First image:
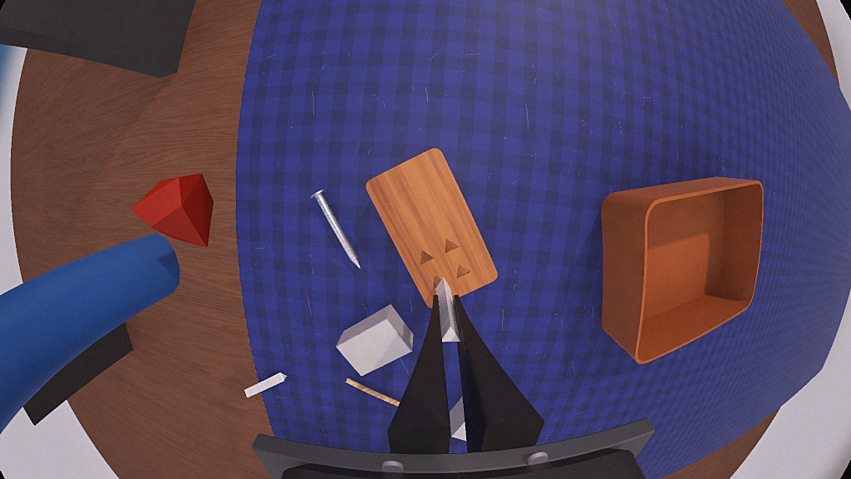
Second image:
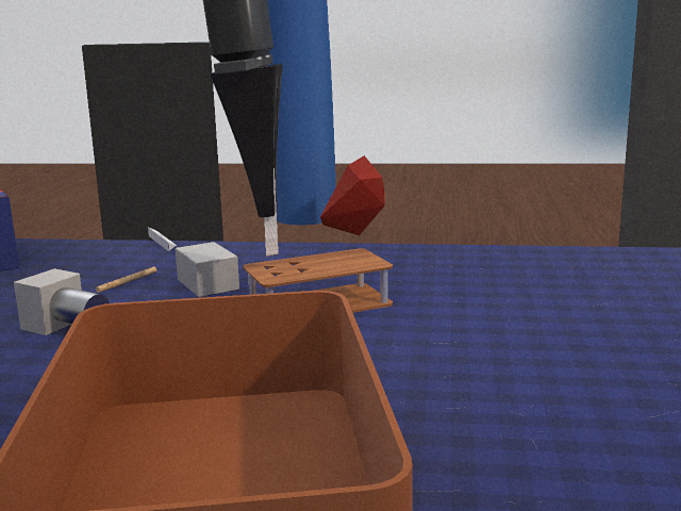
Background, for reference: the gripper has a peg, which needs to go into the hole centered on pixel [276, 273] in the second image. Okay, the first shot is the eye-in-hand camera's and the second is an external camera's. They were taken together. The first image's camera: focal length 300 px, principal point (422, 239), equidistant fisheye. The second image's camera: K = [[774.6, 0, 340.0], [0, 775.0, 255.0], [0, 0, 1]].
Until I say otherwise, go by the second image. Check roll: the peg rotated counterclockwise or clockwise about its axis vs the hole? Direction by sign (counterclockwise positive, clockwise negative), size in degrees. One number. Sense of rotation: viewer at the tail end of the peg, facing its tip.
-26

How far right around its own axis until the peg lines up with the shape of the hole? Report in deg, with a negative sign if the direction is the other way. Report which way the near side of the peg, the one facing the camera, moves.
+26

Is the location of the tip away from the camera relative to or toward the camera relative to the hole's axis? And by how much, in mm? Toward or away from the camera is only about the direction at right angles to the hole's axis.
12.7 mm away

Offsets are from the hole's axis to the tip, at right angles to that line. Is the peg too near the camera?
No
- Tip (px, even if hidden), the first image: (443, 284)
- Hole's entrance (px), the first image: (461, 271)
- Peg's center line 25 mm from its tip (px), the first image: (445, 300)
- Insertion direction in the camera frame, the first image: [0.02, -0.21, 0.98]
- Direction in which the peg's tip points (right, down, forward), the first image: [0.02, -0.21, 0.98]
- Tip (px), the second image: (270, 254)
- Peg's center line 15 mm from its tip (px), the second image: (269, 232)
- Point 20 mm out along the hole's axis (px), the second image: (274, 243)
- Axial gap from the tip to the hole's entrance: 9.1 mm
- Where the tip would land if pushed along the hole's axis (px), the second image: (271, 268)
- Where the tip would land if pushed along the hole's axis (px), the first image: (442, 278)

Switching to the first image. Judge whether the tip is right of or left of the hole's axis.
Left
